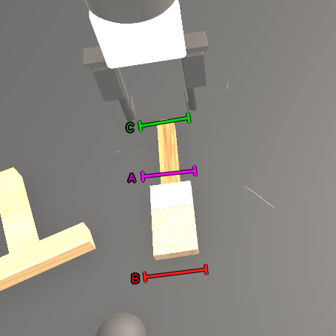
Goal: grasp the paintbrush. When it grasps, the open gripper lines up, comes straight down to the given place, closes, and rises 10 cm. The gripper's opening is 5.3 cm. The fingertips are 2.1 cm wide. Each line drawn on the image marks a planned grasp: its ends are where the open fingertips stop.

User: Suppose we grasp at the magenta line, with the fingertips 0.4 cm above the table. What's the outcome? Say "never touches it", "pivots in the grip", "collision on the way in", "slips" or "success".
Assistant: success
